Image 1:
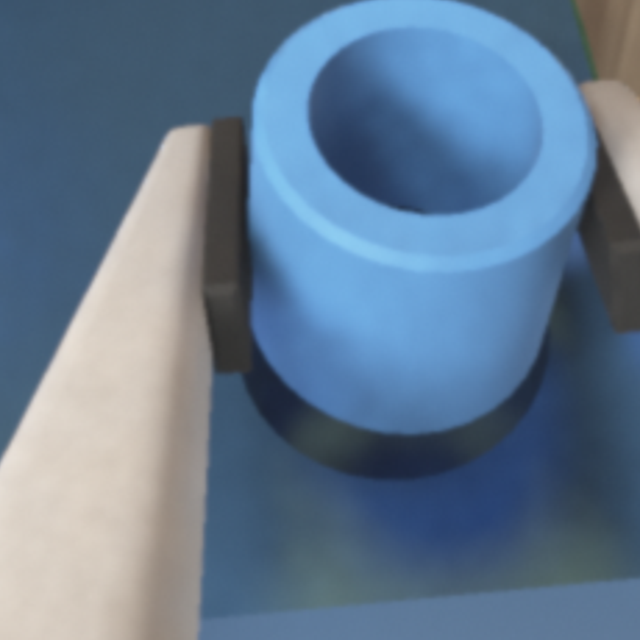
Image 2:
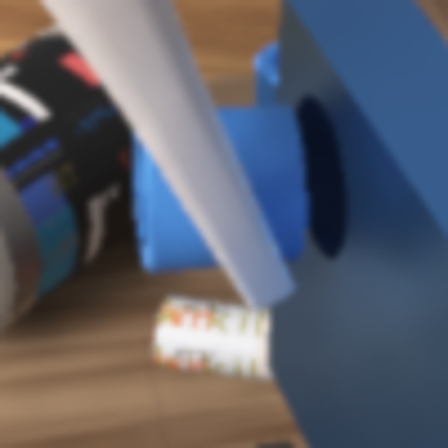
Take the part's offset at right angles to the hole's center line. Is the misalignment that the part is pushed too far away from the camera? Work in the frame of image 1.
Yes

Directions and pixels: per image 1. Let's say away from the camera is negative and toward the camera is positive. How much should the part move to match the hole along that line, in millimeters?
+0.7 mm

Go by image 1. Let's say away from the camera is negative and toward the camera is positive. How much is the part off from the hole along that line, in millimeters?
-0.7 mm

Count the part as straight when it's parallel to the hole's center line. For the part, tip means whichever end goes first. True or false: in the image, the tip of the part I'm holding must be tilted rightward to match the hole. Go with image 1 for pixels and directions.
True

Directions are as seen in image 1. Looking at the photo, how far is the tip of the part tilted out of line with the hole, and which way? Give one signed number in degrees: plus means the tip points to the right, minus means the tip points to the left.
-8.2°

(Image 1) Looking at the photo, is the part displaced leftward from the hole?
No

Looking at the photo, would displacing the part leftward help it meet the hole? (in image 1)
Yes
